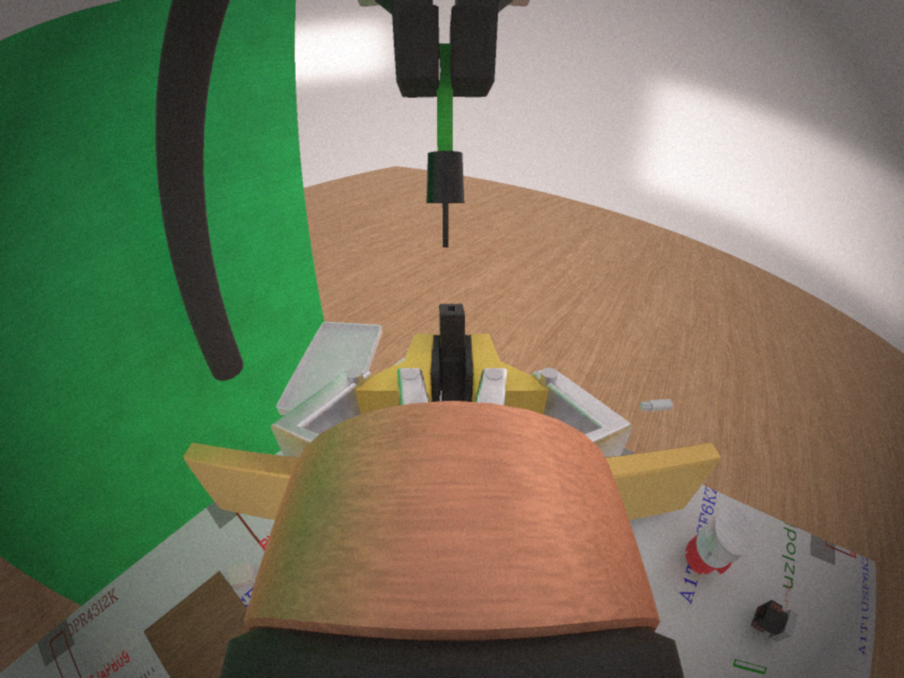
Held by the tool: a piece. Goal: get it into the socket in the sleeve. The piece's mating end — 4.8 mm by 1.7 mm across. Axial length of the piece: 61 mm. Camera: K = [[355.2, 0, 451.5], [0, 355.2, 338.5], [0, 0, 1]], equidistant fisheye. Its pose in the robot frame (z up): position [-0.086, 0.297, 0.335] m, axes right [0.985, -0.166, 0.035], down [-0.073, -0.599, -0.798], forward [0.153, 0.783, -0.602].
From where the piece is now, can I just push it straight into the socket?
No. Move the piece 2 mm right and 1 mm to the near side. Then push it straight in.
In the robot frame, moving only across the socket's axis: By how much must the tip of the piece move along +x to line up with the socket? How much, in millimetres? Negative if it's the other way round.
1
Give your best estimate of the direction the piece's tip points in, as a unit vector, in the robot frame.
[-0.01, -0.26, -0.97]
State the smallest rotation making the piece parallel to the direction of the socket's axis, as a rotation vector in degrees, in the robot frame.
[1, 0, 0]
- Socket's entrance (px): (451, 308)
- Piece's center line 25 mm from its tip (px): (445, 161)
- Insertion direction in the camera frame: [0.01, 0.92, 0.39]
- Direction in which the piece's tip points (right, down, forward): [0.00, 0.93, 0.38]
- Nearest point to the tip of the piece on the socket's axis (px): (451, 247)
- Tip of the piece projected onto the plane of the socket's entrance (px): (446, 307)
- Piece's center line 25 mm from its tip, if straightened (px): (444, 161)
